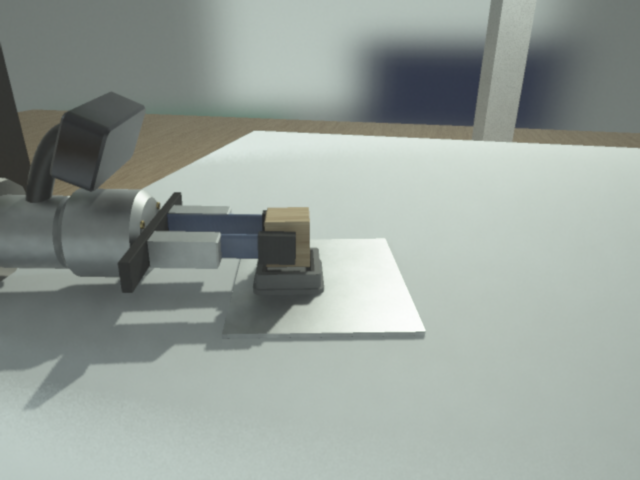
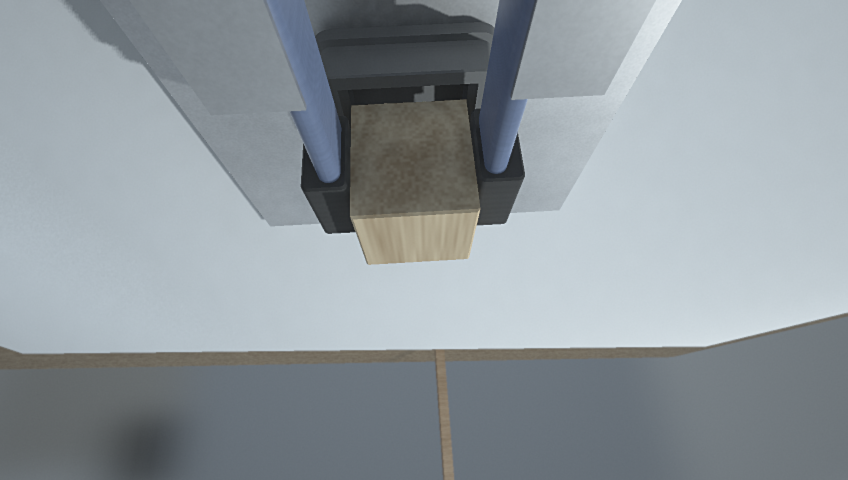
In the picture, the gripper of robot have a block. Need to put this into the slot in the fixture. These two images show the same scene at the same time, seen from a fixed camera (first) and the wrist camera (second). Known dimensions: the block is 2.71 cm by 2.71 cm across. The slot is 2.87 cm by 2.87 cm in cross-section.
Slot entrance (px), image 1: (288, 260)
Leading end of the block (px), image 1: (288, 258)
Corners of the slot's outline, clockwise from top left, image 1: (267, 251), (310, 250), (311, 270), (265, 270)
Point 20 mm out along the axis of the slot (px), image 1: (288, 231)
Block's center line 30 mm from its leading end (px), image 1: (287, 214)
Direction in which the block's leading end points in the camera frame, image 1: [0.00, 0.92, 0.40]
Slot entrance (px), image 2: (410, 132)
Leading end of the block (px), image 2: (410, 137)
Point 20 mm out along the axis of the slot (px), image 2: (414, 197)
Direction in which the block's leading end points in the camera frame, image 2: [-0.06, -0.91, 0.41]
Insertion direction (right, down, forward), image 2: [-0.06, -0.91, 0.41]
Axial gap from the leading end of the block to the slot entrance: 1.5 mm
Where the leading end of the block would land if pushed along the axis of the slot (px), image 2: (410, 132)
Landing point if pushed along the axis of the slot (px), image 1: (288, 260)
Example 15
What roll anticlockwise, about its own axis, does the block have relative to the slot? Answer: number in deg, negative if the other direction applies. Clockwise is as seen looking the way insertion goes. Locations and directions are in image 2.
0
